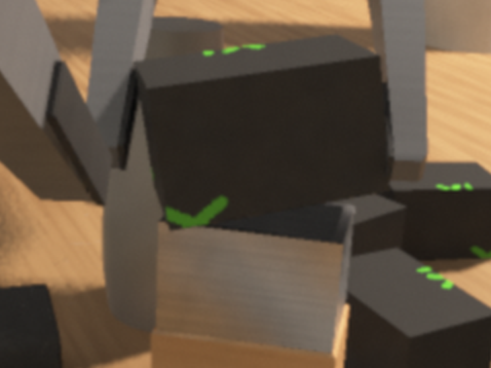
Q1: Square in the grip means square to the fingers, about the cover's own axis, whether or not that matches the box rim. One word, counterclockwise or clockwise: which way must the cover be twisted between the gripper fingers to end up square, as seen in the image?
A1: clockwise
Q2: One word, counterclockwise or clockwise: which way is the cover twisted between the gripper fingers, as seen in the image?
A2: counterclockwise
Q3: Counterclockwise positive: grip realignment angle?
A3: -13°
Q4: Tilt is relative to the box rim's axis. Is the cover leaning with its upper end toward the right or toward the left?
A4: Its upper end is leaning toward the left.
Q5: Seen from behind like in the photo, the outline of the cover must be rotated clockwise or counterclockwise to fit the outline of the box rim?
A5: clockwise
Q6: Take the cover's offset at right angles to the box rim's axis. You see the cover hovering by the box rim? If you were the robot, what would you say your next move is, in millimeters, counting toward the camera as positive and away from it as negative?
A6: +2 mm
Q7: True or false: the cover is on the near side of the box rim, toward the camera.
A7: False
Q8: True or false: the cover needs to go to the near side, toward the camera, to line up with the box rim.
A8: True
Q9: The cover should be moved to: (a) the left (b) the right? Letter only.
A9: a
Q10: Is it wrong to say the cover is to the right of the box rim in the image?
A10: No
